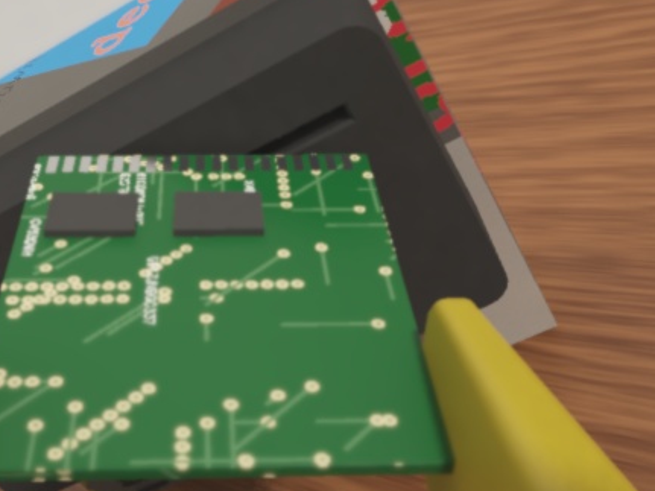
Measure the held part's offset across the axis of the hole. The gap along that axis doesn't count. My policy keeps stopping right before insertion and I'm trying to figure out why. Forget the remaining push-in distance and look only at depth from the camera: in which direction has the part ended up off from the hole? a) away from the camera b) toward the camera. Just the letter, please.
b
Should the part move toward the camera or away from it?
away
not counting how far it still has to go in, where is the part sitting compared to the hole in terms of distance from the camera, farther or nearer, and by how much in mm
nearer, 5.0 mm
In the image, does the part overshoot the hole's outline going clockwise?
Yes.
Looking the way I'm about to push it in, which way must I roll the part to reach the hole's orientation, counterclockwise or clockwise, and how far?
Counterclockwise, 31°.
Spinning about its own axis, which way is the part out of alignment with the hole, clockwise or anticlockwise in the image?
It's out clockwise.
